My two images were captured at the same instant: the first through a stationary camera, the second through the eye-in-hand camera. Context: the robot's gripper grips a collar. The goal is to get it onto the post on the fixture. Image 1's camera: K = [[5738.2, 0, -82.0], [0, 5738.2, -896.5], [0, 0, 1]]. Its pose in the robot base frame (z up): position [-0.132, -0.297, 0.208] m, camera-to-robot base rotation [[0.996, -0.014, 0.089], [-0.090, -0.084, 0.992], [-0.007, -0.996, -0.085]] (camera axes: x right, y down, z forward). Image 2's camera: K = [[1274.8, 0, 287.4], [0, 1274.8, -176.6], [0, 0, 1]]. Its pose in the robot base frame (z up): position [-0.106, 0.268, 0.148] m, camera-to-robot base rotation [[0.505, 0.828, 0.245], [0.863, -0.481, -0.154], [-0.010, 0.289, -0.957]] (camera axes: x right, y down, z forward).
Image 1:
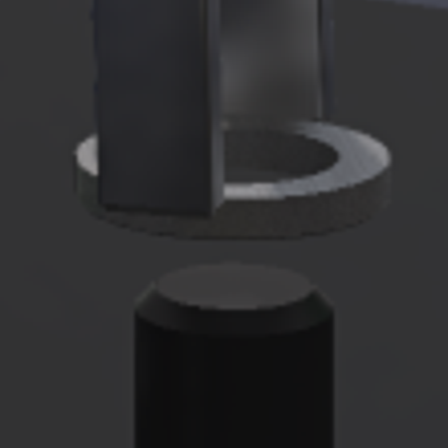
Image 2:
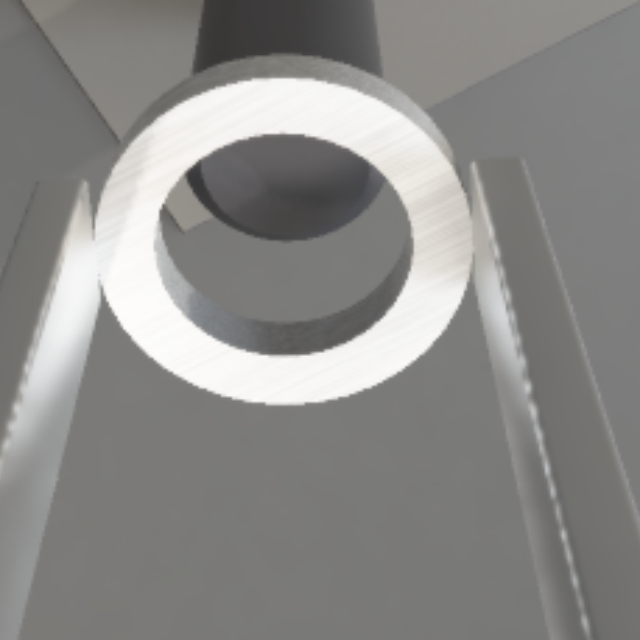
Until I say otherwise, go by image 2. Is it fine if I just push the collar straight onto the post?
Yes. It's lined up and straight, so slide it straight on.
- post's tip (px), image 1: [234, 286]
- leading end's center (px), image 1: [232, 197]
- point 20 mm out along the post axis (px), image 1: [233, 80]
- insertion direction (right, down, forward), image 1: [0.01, 1.00, 0.08]
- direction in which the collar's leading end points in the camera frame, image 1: [0.00, 1.00, 0.08]
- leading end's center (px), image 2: [284, 217]
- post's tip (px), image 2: [285, 162]
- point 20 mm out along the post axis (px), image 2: [282, 309]
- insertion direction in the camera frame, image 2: [0.01, -0.29, 0.96]
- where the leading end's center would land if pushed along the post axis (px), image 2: [285, 160]
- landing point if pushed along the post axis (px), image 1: [232, 285]
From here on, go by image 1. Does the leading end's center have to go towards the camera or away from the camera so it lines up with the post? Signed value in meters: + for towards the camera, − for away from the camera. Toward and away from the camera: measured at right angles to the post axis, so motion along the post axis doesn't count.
0.0000
